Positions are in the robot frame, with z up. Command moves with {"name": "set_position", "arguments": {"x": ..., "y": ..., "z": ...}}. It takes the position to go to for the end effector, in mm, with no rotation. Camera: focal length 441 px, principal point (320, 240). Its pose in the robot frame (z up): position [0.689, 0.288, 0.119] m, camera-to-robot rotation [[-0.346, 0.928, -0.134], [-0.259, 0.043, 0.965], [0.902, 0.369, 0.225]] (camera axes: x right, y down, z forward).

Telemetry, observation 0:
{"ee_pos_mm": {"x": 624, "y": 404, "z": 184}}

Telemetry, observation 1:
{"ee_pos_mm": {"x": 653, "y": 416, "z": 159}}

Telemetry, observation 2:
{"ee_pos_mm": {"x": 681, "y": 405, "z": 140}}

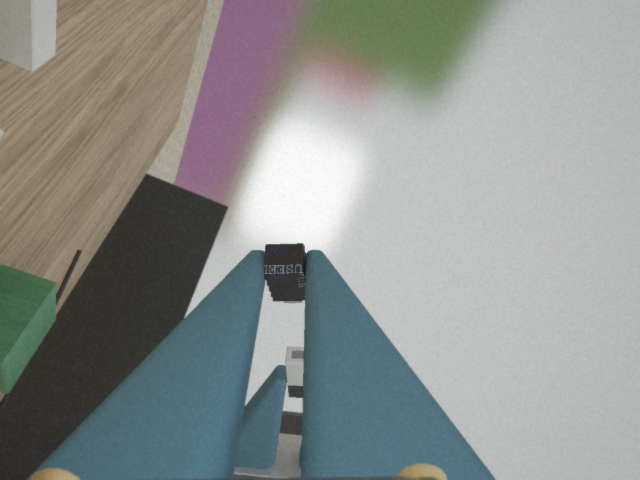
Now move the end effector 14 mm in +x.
{"name": "set_position", "arguments": {"x": 695, "y": 405, "z": 140}}
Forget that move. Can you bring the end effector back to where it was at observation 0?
{"name": "set_position", "arguments": {"x": 624, "y": 404, "z": 184}}
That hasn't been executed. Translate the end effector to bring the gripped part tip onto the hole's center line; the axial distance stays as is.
{"name": "set_position", "arguments": {"x": 683, "y": 403, "z": 141}}
